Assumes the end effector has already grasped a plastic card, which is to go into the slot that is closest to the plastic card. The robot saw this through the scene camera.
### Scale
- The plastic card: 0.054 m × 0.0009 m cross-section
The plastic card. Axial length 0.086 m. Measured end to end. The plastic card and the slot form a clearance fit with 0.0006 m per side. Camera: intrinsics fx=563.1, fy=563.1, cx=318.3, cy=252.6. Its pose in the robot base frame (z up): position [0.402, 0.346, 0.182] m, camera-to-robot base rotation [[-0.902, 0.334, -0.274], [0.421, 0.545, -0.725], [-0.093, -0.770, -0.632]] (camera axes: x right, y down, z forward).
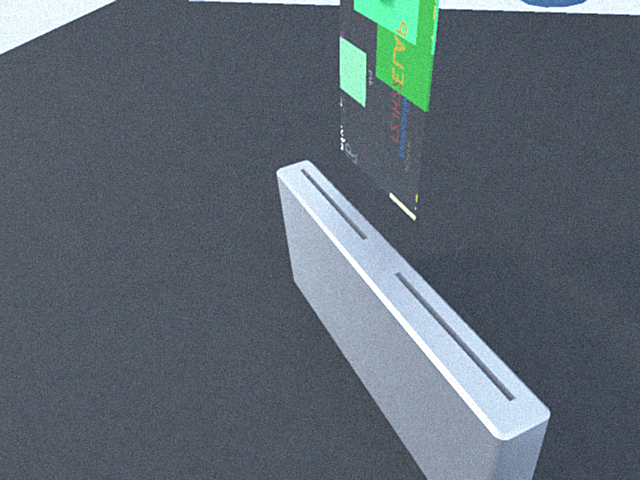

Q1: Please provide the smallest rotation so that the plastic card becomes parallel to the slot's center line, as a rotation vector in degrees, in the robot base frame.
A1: [4, 2, 0]

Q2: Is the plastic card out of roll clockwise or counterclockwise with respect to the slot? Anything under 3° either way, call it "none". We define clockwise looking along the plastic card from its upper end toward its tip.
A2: none

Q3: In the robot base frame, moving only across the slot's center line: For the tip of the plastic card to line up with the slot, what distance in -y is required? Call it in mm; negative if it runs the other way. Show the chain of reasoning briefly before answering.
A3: Move right ≈ -17.6 mm, along [-0.90, 0.43, 0.00]
Move away from the camera ≈ -5.4 mm, along [-0.43, -0.90, 0.00]
y: -17.6 × 0.43 + -5.4 × -0.9 = -2.7 mm
Answer: 2.7

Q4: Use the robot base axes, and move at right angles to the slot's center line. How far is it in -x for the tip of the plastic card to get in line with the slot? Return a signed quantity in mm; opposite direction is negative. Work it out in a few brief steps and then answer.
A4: Move right ≈ -17.6 mm, along [-0.90, 0.43, 0.00]
Move away from the camera ≈ -5.4 mm, along [-0.43, -0.90, 0.00]
x: -17.6 × -0.9 + -5.4 × -0.43 = 18.2 mm
Answer: -18.2

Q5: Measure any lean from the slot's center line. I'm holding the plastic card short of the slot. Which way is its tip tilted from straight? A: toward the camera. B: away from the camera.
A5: B

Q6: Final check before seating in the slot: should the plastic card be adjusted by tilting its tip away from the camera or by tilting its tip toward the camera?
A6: It should be adjusted by tilting its tip 2° toward the camera.

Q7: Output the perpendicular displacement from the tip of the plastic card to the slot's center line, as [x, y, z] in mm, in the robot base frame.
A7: [18.2, -2.7, 0.0]

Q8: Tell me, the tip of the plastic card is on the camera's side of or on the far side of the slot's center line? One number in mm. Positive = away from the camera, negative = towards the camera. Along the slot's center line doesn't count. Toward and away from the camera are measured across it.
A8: 5.4

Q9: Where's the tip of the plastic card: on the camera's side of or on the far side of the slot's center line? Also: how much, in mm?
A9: far side, 5.4 mm

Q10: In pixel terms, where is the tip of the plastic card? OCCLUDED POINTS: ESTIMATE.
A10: (375,182)

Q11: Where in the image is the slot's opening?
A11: (330,200)

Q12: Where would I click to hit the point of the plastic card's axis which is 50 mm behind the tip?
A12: (380,54)

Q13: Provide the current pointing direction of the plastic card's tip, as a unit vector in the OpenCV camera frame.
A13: [0.04, 0.74, 0.67]

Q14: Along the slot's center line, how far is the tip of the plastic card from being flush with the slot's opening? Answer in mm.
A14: 3.4 mm

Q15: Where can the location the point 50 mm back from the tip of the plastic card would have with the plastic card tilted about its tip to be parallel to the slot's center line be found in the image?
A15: (371,52)

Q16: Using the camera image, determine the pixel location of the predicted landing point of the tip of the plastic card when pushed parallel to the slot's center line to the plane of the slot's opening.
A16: (376,189)
